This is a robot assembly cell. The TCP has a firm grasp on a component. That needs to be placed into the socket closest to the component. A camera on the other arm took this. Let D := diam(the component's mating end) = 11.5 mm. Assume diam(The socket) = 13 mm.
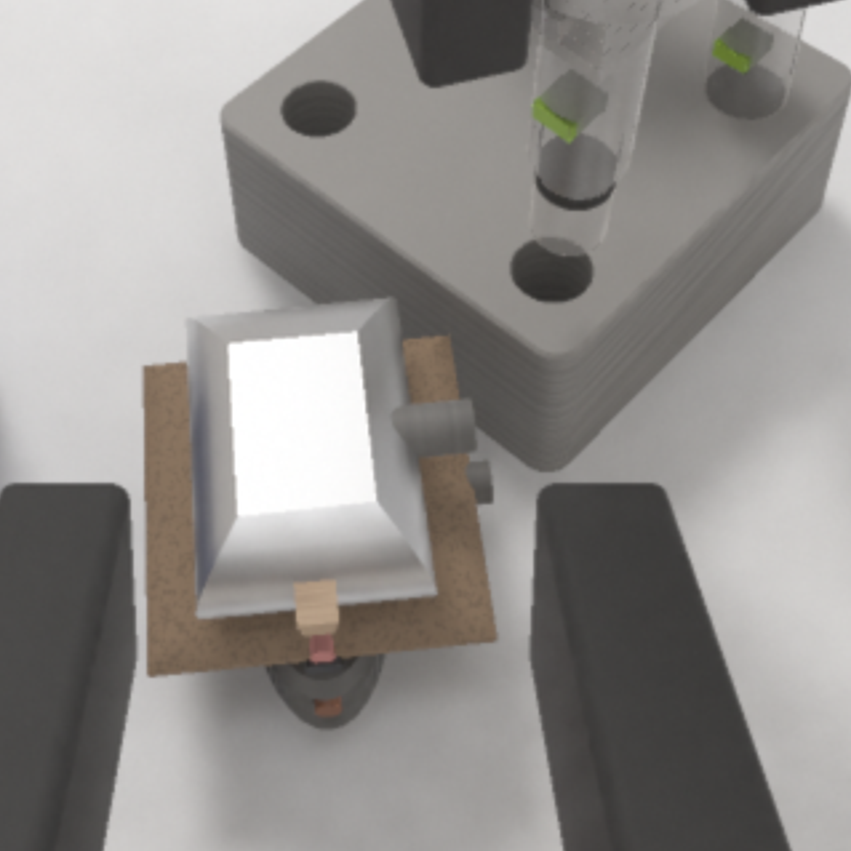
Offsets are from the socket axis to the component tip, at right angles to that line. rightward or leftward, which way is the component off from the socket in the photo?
rightward
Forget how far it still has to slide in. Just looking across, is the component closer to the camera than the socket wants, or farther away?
closer
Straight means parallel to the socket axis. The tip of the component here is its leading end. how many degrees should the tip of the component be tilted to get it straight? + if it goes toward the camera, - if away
+5°
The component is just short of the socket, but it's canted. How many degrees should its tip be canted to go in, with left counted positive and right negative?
-2°
